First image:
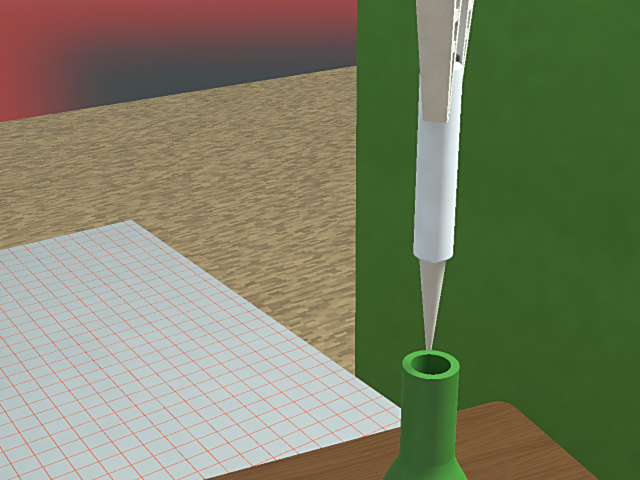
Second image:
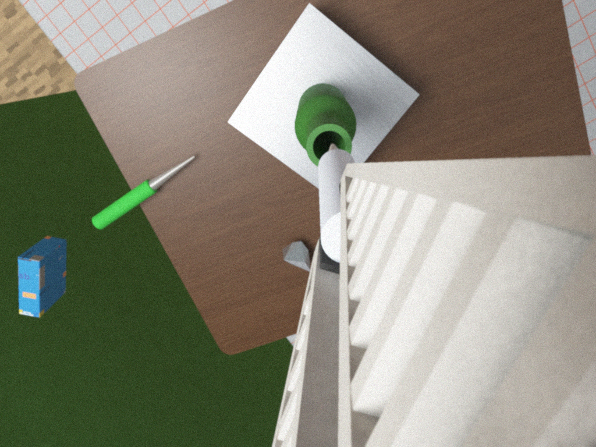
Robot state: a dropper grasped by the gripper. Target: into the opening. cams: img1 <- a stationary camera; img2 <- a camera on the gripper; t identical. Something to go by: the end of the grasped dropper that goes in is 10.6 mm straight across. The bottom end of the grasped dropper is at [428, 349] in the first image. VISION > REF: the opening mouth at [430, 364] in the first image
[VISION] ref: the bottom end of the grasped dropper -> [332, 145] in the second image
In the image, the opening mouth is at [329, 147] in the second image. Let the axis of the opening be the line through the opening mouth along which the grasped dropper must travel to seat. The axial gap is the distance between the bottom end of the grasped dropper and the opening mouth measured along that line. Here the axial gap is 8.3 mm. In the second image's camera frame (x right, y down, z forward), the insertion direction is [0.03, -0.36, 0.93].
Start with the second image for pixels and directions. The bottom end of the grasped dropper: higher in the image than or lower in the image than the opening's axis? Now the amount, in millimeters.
higher, 2.3 mm
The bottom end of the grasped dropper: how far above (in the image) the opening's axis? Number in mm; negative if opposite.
2.3
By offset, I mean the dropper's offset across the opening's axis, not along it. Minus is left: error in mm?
1.4 mm
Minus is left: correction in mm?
-1.4 mm
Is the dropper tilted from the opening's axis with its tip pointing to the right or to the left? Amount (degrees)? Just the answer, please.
0°
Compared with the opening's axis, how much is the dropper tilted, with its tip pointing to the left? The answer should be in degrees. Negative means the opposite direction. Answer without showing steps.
0
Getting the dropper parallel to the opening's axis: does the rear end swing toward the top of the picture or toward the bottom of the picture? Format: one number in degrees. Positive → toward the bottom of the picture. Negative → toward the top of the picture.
0
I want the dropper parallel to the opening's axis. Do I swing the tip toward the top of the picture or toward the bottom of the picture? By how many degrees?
0°
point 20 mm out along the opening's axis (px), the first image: [432, 320]
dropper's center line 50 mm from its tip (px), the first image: [433, 233]
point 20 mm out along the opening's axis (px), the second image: [330, 155]
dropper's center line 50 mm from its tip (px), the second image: [337, 173]
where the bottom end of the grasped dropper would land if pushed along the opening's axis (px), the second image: [332, 142]
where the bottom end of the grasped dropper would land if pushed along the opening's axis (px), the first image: [428, 367]
